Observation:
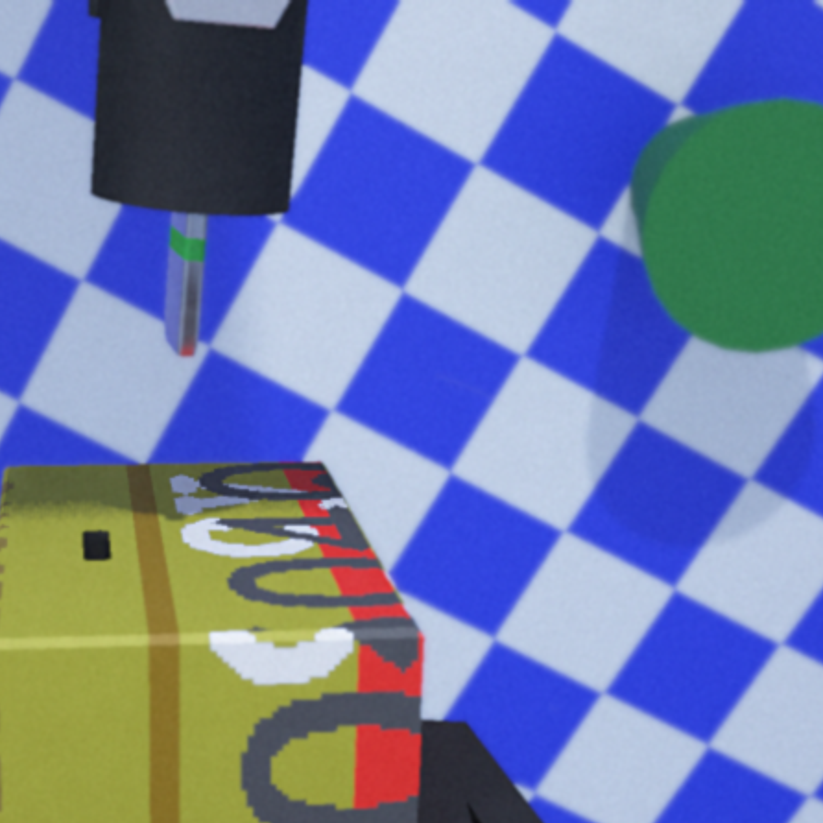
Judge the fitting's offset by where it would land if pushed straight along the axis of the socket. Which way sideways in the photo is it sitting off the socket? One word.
right
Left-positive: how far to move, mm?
4.3 mm
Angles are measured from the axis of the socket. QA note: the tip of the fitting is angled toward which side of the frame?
Left
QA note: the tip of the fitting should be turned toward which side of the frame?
Right
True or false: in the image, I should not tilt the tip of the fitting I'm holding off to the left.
True
